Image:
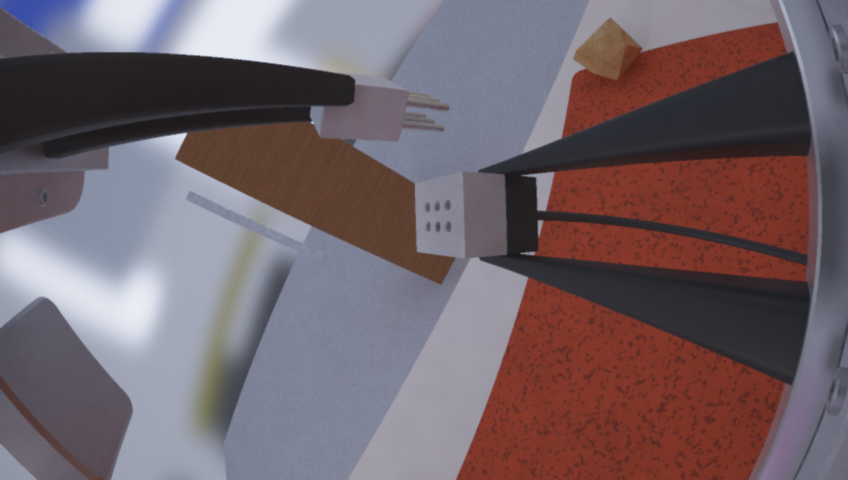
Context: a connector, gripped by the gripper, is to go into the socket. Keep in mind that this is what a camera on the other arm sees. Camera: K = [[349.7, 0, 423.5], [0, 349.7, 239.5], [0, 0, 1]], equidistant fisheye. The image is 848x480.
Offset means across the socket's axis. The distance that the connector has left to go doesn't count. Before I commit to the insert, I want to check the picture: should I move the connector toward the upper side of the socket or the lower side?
Move it toward the lower side in the picture.

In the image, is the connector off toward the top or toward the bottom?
Top

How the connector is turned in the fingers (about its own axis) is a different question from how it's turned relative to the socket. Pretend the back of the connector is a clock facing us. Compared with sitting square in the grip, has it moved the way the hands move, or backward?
It has moved the way the hands move, 23°.

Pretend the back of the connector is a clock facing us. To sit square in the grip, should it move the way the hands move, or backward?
It should move backward, 23°.

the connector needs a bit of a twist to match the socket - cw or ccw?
ccw

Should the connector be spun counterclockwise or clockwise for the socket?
Counterclockwise

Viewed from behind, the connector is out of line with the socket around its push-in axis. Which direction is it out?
Clockwise
